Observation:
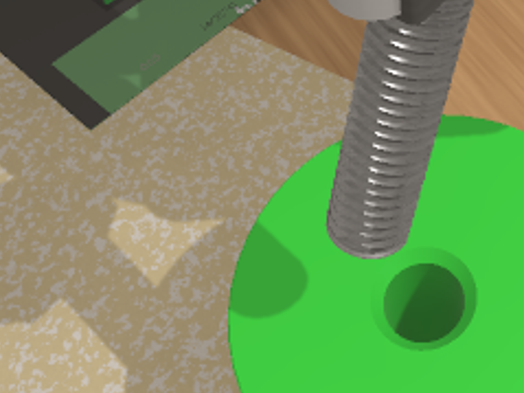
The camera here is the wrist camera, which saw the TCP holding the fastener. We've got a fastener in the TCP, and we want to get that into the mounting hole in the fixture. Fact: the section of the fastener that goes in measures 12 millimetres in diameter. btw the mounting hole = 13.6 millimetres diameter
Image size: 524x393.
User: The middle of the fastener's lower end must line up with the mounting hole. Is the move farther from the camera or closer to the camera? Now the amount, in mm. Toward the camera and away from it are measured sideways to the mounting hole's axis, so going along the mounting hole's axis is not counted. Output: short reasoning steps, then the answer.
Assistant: Bottom at (367, 228), mounting hole at (423, 296)
Gap along the axis ≈ 26.2 mm
Pushed straight in, it lands at (381, 305)
Its miss has a component of 1.2 px closer to the camera
Scale that way ≈ 5.91 px/mm
Offset = 1.2 / 5.91 = 0.2 mm
Answer: Farther, 0.2 mm

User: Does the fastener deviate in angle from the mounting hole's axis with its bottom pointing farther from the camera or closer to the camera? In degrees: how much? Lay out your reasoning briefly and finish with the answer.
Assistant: If it were straight, the fastener would be seen about 29° from end-on
It's seen about 43° from end-on
Its back end leans 43 - 29 = 14° farther from the camera, so its bottom points closer to the camera
Answer: Closer, 14 degrees
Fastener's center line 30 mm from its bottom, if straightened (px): (342, 100)
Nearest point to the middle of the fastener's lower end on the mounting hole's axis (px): (415, 218)
